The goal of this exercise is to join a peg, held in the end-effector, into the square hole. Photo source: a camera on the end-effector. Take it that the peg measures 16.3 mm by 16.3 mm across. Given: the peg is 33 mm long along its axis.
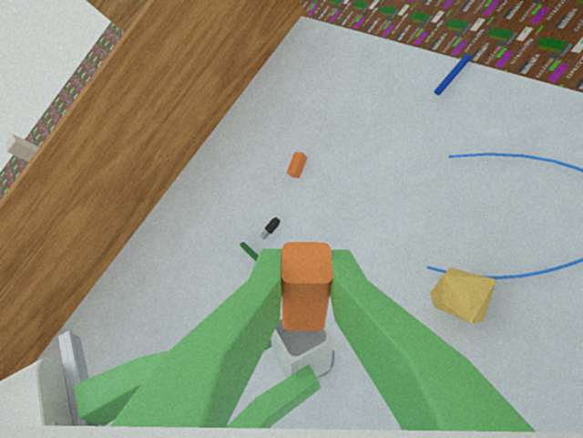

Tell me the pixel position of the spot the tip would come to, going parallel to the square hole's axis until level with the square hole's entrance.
x=303, y=324
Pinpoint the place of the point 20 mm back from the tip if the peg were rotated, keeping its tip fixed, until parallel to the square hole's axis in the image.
x=303, y=284
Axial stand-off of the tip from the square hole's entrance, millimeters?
11.7 mm
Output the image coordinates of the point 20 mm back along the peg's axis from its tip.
x=305, y=283
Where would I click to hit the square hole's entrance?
x=300, y=330
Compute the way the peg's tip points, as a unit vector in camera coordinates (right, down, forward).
[-0.01, 0.66, 0.75]
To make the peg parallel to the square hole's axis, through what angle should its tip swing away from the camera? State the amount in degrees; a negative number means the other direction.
1
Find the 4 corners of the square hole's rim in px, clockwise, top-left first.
x=272, y=323, x=308, y=304, x=330, y=338, x=292, y=359
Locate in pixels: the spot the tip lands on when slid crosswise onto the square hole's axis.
x=300, y=317
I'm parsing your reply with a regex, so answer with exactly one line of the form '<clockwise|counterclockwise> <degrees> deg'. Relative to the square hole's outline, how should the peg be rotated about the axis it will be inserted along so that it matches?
counterclockwise 29 deg
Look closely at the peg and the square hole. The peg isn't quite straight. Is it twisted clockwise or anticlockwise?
clockwise
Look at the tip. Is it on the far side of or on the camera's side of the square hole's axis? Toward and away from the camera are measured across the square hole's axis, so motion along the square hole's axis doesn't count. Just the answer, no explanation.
far side
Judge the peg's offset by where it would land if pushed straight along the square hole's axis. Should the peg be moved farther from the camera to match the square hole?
No
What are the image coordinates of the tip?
x=303, y=311
